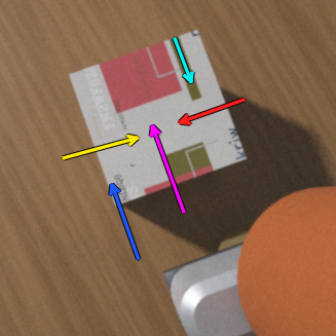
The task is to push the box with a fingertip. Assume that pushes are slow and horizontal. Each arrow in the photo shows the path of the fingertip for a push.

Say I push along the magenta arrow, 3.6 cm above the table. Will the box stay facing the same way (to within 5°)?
Yes.
